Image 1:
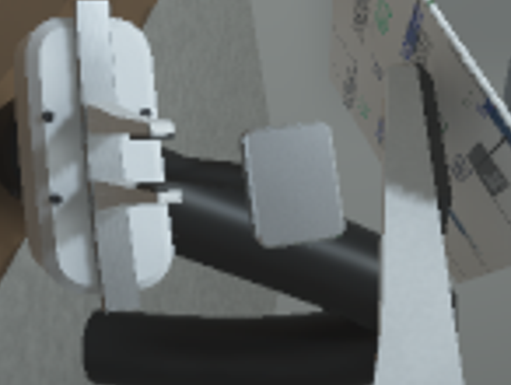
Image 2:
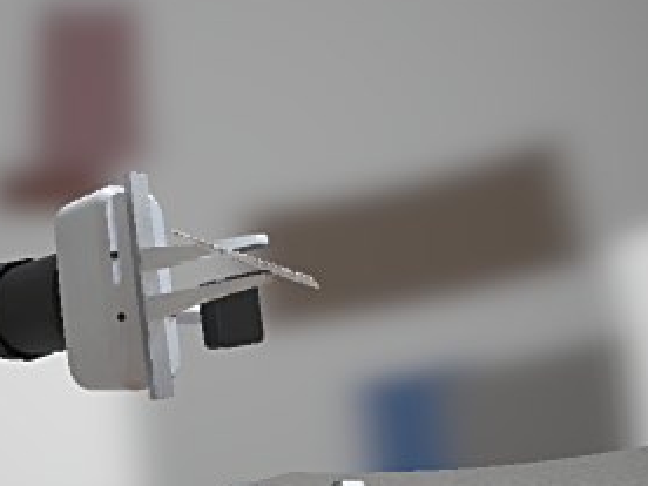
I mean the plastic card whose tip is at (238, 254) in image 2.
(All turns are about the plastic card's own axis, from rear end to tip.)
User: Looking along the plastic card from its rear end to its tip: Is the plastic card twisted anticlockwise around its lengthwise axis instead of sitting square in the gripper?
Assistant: yes
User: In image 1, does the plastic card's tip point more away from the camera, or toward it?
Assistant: away
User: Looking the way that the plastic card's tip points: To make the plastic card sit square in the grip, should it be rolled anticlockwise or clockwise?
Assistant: clockwise
